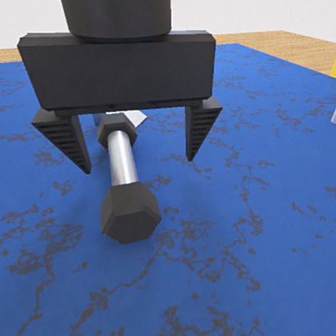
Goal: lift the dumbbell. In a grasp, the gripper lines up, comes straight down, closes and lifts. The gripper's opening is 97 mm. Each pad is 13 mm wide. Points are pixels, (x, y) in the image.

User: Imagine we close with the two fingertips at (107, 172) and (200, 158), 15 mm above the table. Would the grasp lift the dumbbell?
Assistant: Yes.
